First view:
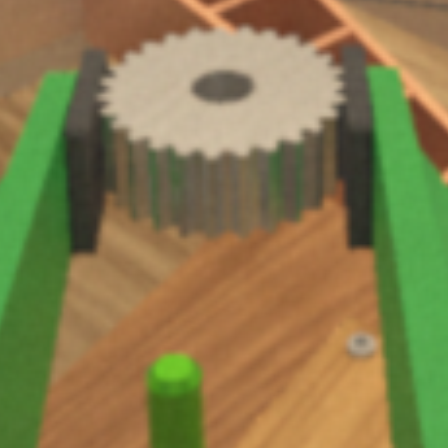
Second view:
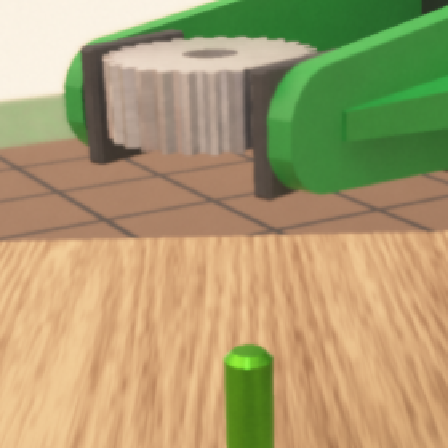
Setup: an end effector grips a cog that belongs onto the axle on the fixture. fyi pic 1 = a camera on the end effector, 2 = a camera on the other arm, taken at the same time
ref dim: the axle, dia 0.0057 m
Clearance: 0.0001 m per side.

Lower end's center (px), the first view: (225, 164)
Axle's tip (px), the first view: (173, 366)
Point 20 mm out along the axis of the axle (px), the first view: (164, 190)
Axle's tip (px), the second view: (248, 350)
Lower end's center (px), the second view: (213, 130)
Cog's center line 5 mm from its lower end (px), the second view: (211, 83)
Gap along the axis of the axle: 23.8 mm
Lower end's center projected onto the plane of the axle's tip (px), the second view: (219, 333)
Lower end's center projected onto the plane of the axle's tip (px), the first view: (232, 377)
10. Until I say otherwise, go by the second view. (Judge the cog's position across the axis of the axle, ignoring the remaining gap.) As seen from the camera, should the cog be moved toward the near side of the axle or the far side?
near
